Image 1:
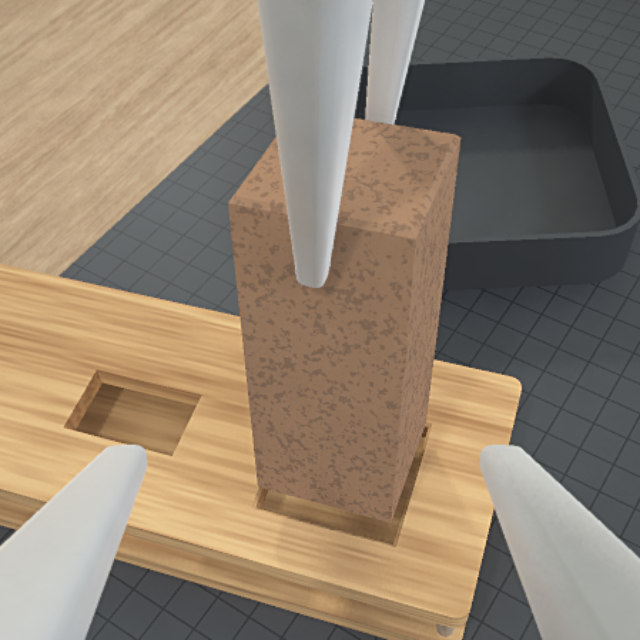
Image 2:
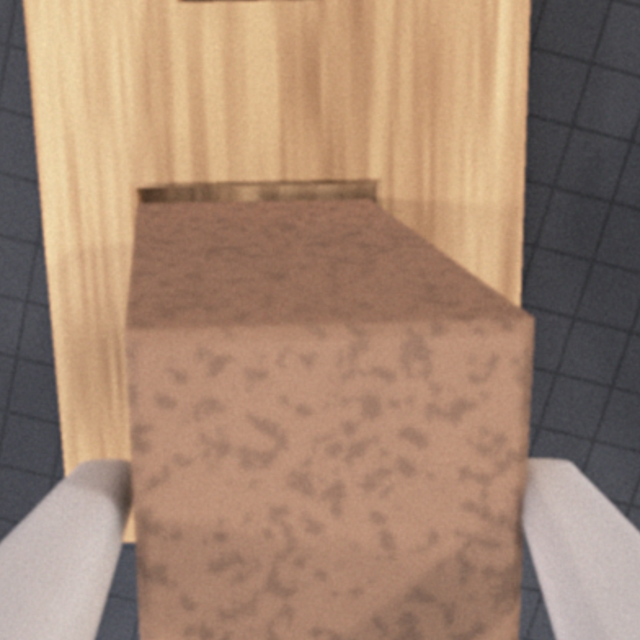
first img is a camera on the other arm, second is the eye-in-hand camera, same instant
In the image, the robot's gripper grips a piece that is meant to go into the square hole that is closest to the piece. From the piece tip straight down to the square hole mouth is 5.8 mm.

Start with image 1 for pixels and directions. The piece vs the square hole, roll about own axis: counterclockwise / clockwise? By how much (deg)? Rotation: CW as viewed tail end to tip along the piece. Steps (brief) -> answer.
Across its tip, its midline runs from (286, 440) to (405, 471)
Matched to the square hole, that would run from (285, 441) to (405, 470)
So it's rolled about 1° clockwise
Answer: clockwise, 1 degree
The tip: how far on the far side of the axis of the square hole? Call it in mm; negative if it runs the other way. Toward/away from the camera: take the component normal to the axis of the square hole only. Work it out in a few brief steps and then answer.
Image 1: tip at (344, 455), square hole at (344, 464)
Image 2: tip at (256, 314), square hole at (259, 304)
Let g be the gap along the axis, d the offset away from image 1's camera, and s the offset to the right in image 1
s ≈ 0.2 mm
In image 1 it looks 2.7 mm out along the axis: 0.52 g + 0.86 d = 2.7
In image 2 it looks 1.7 mm out along the axis: 0.23 g - 0.54 d + 0.81 s = 1.7
Solving: g = 5.8 mm, d = -0.4 mm
Answer: -0.4
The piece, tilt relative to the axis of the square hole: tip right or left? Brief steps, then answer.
Tip at (344, 455)
50 mm back along its center line: (346, 330)
If it were straight, that would be at (341, 349)
The difference has a component of 6.1 px right
At about 3.98 px/mm, that's 6.1 / 3.98 = 1.5 mm
Its tail end leans asin(1.5 / 50) = 2° that way, so its tip points left
Answer: left
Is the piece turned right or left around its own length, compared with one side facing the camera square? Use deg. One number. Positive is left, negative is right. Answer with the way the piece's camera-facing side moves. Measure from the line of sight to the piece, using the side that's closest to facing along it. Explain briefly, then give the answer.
Across its tip, its midline runs from (286, 440) to (405, 471)
Square to the camera, that would run from (282, 454) to (407, 456)
So it's rolled about 17° left
Answer: 17
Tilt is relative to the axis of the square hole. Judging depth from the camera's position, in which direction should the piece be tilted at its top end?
Toward the camera's position
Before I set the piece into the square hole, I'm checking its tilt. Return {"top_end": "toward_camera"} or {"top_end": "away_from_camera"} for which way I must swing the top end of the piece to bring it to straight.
{"top_end": "toward_camera"}
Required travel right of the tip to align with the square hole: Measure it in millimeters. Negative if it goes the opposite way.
-0.2
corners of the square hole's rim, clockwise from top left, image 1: (300, 394), (428, 425), (393, 543), (255, 506)
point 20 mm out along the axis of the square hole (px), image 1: (342, 428)
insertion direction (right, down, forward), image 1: [0.05, 0.57, 0.82]
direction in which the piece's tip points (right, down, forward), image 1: [0.02, 0.67, 0.74]
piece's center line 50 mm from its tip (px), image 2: (285, 391)
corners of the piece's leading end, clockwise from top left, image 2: (144, 209), (361, 205), (360, 411), (153, 419)
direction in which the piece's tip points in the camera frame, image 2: [-0.13, -0.29, 0.95]
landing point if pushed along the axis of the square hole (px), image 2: (258, 306)
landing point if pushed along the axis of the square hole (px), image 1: (344, 465)
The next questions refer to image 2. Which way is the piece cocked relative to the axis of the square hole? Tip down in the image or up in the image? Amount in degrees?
down, 1 degree
